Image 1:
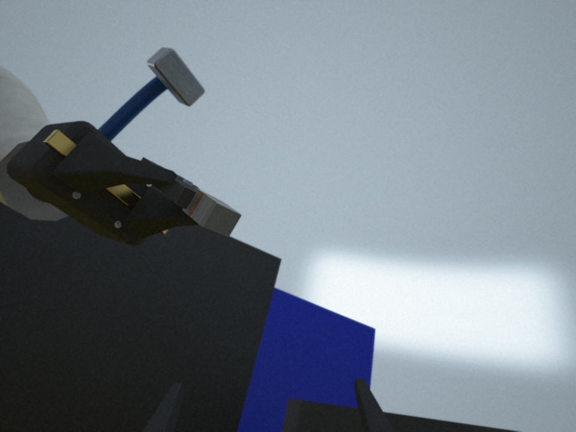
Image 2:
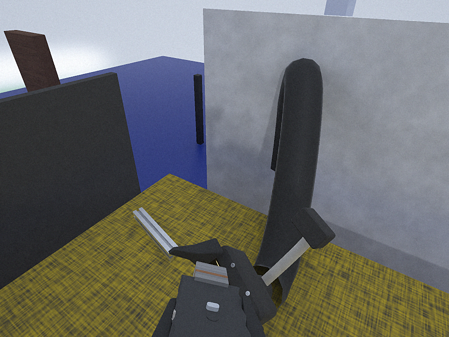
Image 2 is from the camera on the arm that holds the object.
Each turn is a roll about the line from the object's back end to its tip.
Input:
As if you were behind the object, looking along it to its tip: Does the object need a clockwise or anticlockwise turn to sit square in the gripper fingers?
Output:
Anticlockwise

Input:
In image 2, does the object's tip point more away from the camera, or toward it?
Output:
Away

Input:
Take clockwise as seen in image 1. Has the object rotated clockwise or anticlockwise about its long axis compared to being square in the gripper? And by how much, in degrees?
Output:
Anticlockwise, 16°

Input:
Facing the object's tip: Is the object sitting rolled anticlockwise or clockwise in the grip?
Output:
Anticlockwise

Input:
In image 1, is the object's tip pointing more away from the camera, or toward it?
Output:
Toward
